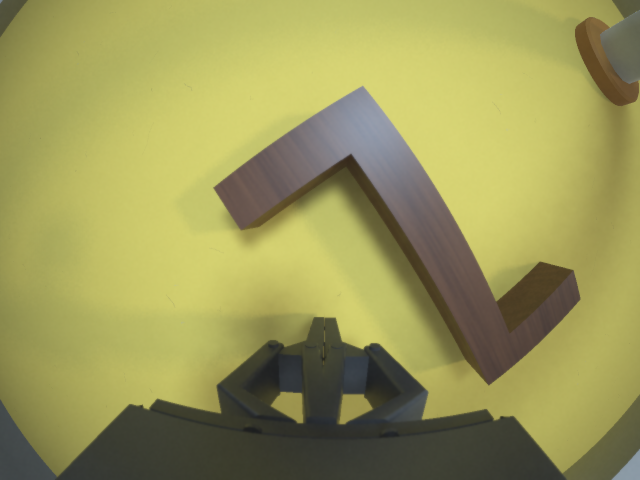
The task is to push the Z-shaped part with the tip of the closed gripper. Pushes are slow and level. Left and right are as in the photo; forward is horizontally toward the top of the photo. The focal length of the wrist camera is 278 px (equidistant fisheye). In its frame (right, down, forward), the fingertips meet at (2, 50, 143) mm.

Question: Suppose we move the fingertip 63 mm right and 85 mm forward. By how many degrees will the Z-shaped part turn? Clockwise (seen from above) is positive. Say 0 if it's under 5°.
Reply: 27

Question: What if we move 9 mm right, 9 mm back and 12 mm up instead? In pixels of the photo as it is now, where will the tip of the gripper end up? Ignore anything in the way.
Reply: (342, 357)
